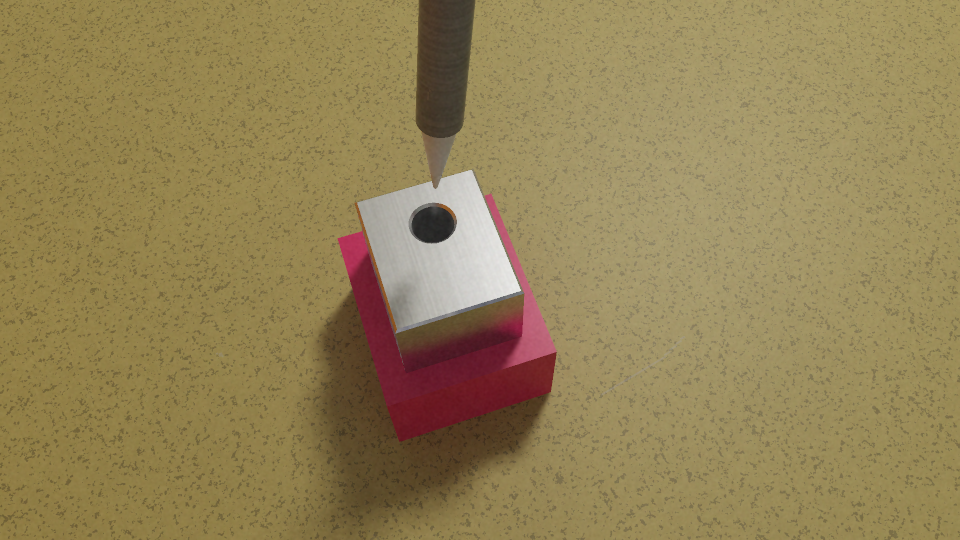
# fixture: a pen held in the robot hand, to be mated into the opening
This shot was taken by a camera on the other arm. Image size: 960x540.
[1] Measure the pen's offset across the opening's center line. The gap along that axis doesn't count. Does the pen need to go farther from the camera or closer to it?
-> Farther from the camera, by 3 mm.
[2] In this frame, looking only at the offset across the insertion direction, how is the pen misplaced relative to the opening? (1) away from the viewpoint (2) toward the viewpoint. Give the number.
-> 2
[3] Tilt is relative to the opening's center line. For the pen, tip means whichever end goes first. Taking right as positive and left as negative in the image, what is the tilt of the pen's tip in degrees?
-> -7°
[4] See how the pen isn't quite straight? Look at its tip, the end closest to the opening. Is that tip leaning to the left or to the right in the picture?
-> Left
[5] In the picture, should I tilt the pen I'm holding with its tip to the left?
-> No
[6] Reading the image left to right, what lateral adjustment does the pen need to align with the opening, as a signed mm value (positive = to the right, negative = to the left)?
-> -2 mm
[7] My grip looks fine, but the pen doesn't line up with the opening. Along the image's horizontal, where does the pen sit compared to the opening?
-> To the right of it.
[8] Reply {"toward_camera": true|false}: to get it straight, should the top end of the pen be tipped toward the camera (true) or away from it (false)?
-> {"toward_camera": true}
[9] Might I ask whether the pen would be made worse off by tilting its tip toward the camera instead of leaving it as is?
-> Yes
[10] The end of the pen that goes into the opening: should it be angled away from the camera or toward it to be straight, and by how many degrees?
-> Away from the camera, 3°
